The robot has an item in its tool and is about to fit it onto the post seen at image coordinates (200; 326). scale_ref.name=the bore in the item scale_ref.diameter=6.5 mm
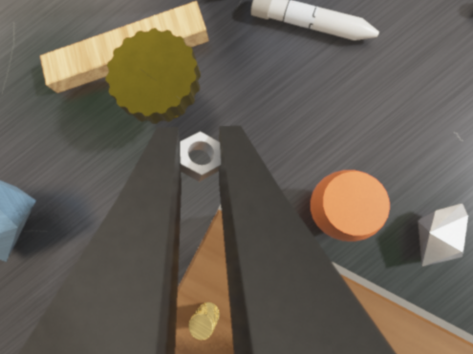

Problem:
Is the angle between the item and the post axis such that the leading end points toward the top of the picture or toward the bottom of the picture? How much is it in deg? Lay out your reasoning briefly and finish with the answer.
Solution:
Leading end at [198, 161]
10 mm back along its center line: [203, 143]
If it were straight, that would be at [191, 153]
The difference has a component of 9.7 px toward the top of the picture
At about 4.34 px/mm, that's 9.7 / 4.34 = 2.2 mm
Its back end leans asin(2.2 / 10) = 13° that way, so its leading end points toward the bottom of the picture
Answer: Down, 13°
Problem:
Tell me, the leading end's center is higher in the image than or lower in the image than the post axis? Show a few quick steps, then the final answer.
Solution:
Leading end at [198, 161], post at [200, 326]
Gap along the axis ≈ 1.9 mm
Pushed straight on, it lands at [199, 162]
Its miss has a component of 163.8 px toward the top of the picture
Scale that way ≈ 4.22 px/mm
Offset = 163.8 / 4.22 = 38.8 mm
Answer: Higher
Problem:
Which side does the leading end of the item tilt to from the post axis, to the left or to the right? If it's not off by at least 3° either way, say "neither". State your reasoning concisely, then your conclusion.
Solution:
Leading end at [198, 161]
10 mm back along its center line: [203, 143]
If it were straight, that would be at [191, 153]
The difference has a component of 11.5 px to the right
At about 4.4 px/mm, that's 11.5 / 4.4 = 2.6 mm
Its back end leans asin(2.6 / 10) = 15° that way, so its leading end points to the left
Answer: Left
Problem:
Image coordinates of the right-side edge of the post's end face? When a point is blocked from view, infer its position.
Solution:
[213, 327]
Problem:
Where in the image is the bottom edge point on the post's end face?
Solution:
[200, 340]
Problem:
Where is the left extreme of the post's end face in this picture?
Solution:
[188, 326]
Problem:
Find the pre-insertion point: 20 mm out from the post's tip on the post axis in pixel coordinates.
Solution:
[185, 352]
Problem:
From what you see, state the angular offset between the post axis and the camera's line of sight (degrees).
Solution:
15°
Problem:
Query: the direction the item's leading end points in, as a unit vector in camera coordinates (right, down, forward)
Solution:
[-0.13, 0.42, 0.90]
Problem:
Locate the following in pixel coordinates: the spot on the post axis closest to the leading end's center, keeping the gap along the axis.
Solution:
[199, 328]
